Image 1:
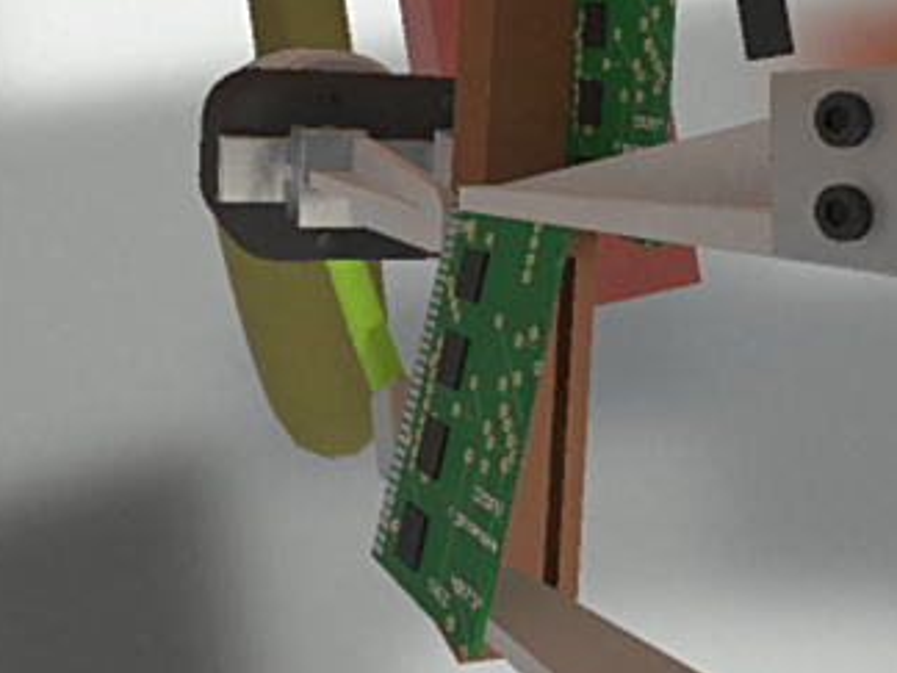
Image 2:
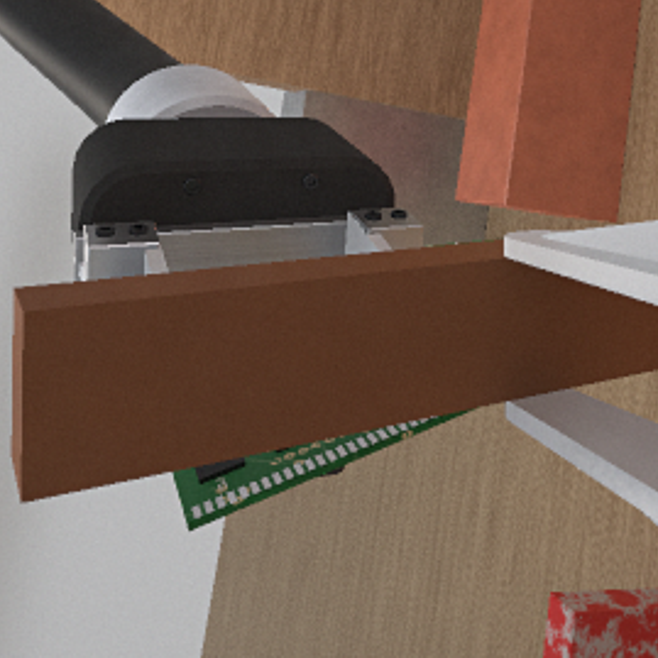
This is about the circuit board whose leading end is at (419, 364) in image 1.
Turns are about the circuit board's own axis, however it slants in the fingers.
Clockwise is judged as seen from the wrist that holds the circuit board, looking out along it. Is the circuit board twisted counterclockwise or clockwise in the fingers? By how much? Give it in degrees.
clockwise, 14°
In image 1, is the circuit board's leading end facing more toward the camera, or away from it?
away
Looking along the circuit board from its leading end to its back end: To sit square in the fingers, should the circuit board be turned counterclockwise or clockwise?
clockwise
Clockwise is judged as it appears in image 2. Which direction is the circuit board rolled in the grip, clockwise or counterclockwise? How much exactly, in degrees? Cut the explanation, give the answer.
counterclockwise, 14°
